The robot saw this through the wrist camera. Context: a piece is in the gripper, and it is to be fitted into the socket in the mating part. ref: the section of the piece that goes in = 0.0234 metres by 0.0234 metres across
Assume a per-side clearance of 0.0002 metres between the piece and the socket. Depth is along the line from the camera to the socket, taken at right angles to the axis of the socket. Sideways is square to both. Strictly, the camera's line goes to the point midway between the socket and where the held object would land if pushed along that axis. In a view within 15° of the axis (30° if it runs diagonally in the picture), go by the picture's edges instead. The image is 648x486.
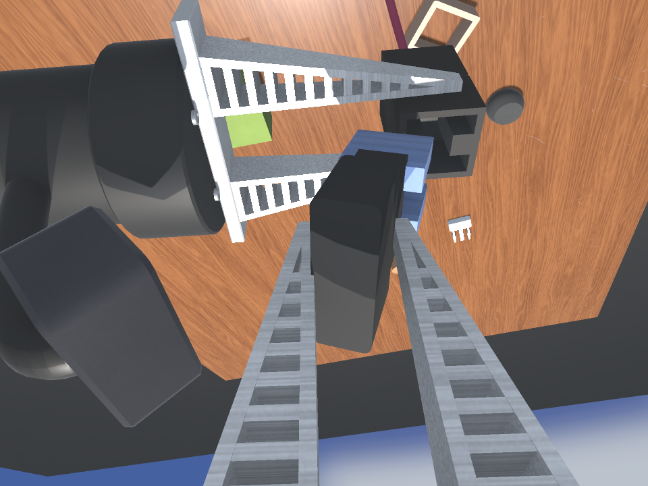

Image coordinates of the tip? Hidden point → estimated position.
(392, 166)

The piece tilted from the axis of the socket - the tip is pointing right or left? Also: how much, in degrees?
Right, 13°

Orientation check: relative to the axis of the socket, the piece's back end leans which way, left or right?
Left

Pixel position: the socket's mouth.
(438, 146)

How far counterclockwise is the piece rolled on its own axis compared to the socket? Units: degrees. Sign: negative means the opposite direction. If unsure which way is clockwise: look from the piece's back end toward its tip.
-2

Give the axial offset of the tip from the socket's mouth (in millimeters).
16.7 mm

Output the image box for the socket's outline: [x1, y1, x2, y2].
[403, 115, 476, 175]

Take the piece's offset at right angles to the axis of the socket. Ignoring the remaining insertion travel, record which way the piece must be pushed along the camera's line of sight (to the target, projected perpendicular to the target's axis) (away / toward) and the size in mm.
Away, 10.9 mm

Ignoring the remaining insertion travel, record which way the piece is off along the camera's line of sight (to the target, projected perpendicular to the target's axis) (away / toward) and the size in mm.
Toward, 10.9 mm

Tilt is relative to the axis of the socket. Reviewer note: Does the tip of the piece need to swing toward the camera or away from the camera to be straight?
The tip needs to swing 18° toward the camera.

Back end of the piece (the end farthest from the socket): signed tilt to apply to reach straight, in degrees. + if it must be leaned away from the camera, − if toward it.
18°

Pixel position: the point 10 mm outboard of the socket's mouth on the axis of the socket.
(444, 163)

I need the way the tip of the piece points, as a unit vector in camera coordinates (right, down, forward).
[0.30, -0.53, 0.79]
